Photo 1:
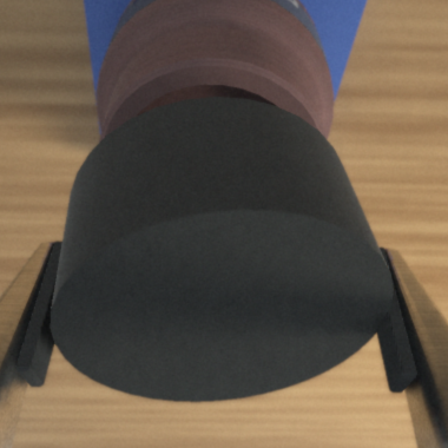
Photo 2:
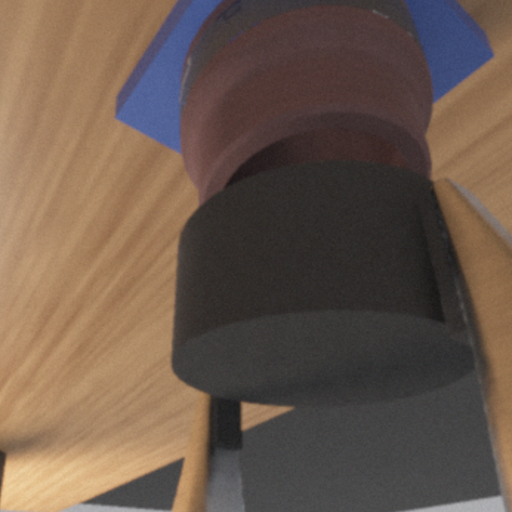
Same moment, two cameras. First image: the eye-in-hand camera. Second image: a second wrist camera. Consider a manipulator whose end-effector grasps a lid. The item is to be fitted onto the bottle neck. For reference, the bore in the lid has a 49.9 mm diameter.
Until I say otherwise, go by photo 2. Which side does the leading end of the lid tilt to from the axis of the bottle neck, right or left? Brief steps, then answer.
Leading end at (310, 252)
20 mm back along its center line: (314, 343)
If it were straight, that would be at (322, 339)
The difference has a component of 9.0 px left
At about 5.48 px/mm, that's 9.0 / 5.48 = 1.6 mm
Its back end leans asin(1.6 / 20) = 5° that way, so its leading end points right
Answer: Right
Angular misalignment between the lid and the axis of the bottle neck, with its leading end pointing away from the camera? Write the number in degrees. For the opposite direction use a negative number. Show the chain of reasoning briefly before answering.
Leading end at (310, 252)
20 mm back along its center line: (314, 343)
If it were straight, that would be at (322, 339)
The difference has a component of 3.7 px away from the camera
At about 2.33 px/mm, that's 3.7 / 2.33 = 1.6 mm
Its back end leans asin(1.6 / 20) = 5° that way, so its leading end points towards the camera
Answer: -5
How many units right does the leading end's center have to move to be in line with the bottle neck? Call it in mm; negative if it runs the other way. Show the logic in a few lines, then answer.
Leading end at (310, 252), bottle neck at (310, 205)
Gap along the axis ≈ 13.2 mm
Pushed straight on, it lands at (303, 202)
Its miss has a component of 6.4 px left
Scale that way ≈ 4.83 px/mm
Offset = 6.4 / 4.83 = 1.3 mm
Answer: +1.3
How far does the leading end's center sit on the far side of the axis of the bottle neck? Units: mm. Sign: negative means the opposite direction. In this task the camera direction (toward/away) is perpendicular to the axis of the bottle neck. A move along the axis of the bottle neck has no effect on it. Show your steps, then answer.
Photo 2: leading end at (310, 252), bottle neck at (310, 205)
Photo 1: leading end at (211, 222), bottle neck at (213, 172)
Let g be the gap along the axis, d the offset away from photo 2's camera, and s the offset to the right in photo 2
s ≈ -1.3 mm
In photo 2 it looks 9.1 mm out along the axis: 0.76 g + 0.65 d = 9.1
In photo 1 it looks 9.8 mm out along the axis: 0.62 g - 0.59 d - 0.51 s = 9.8
Solving: g = 13.3 mm, d = -1.5 mm
Answer: -1.5
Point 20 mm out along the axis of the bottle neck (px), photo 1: (211, 241)
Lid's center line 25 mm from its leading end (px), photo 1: (225, 329)
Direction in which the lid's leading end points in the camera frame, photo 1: [-0.11, -0.77, 0.63]
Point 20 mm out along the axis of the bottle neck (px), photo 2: (321, 282)
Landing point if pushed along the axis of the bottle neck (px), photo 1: (213, 180)
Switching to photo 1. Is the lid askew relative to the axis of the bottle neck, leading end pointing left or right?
Left
